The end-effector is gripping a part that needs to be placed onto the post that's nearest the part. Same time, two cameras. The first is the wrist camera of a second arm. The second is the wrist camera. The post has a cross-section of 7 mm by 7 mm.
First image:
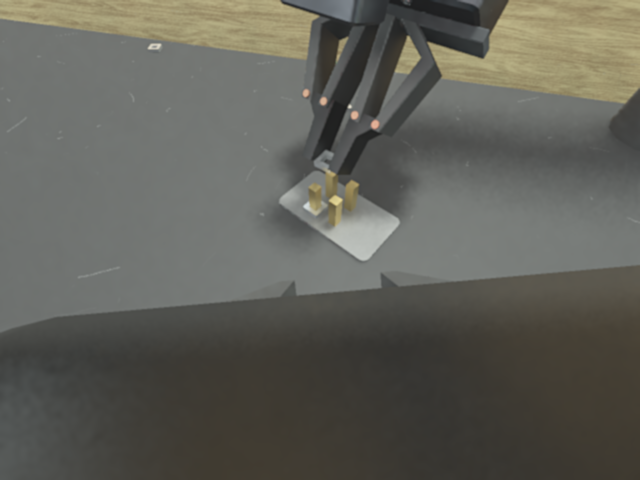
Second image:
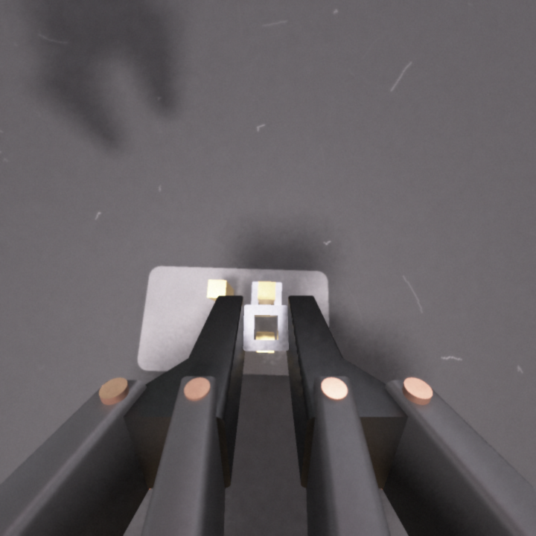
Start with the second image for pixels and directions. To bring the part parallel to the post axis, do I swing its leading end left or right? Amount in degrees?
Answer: right, 4 deg

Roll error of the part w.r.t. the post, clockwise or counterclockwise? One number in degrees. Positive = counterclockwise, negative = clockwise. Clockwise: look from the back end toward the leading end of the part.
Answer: 2

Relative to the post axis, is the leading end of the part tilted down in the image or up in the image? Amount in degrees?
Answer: down, 6 deg

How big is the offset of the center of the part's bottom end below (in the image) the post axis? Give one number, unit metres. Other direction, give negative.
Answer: -0.0053

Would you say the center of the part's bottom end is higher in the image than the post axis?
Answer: yes

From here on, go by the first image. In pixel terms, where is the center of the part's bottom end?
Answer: [327, 163]

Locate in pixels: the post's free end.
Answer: [332, 172]

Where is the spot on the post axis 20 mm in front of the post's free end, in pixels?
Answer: [332, 151]

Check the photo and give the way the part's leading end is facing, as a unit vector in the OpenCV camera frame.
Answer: [0.12, 0.52, 0.85]

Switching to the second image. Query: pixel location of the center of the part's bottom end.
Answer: [265, 328]

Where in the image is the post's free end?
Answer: [265, 342]

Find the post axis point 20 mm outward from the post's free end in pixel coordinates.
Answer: [264, 346]

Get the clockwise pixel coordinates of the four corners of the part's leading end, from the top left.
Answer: [244, 307], [285, 307], [287, 350], [243, 351]

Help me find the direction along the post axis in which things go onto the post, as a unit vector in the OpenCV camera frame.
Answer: [0.00, 0.23, 0.97]

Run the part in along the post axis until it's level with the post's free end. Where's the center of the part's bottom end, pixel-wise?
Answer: [265, 328]

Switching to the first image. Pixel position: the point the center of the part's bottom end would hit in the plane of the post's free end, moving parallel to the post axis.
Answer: [327, 176]
